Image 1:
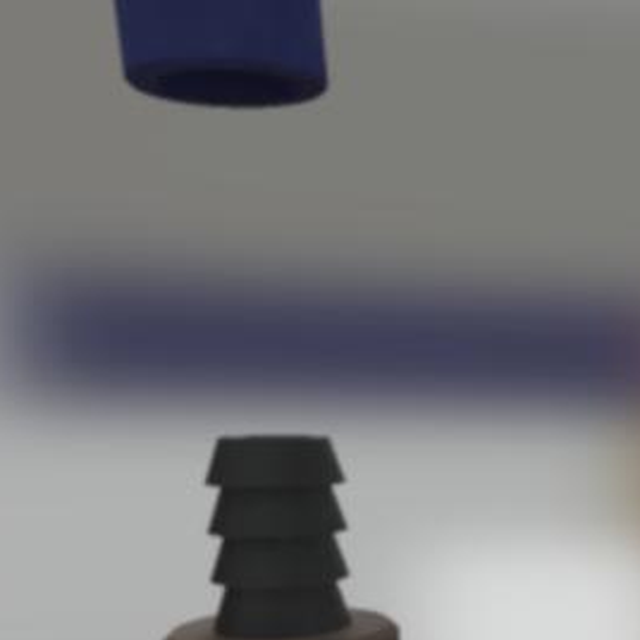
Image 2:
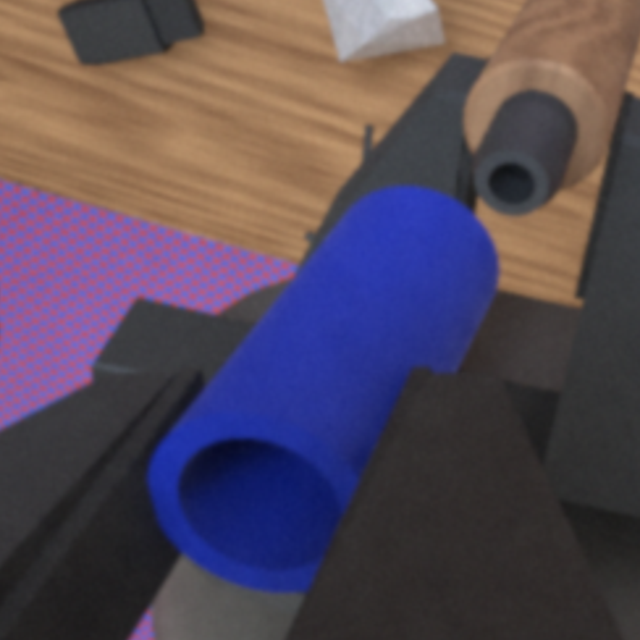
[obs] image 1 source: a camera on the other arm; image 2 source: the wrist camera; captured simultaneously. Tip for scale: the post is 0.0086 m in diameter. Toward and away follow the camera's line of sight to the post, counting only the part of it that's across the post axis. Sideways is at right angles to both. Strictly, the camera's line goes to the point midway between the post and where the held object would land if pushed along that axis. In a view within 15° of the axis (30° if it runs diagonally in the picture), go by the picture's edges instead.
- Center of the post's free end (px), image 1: (274, 436)
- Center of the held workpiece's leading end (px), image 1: (229, 87)
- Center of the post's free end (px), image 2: (511, 183)
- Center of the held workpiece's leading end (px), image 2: (418, 259)
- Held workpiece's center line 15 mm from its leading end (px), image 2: (341, 379)
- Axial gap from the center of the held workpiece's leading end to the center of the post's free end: 22.2 mm
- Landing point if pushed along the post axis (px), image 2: (483, 135)
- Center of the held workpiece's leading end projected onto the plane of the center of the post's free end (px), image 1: (248, 433)
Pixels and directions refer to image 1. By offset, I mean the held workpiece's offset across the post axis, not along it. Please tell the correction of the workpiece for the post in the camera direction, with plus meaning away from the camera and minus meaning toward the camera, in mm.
-5.0 mm
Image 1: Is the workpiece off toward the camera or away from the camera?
away from the camera
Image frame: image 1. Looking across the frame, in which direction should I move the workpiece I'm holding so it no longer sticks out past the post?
To the right.
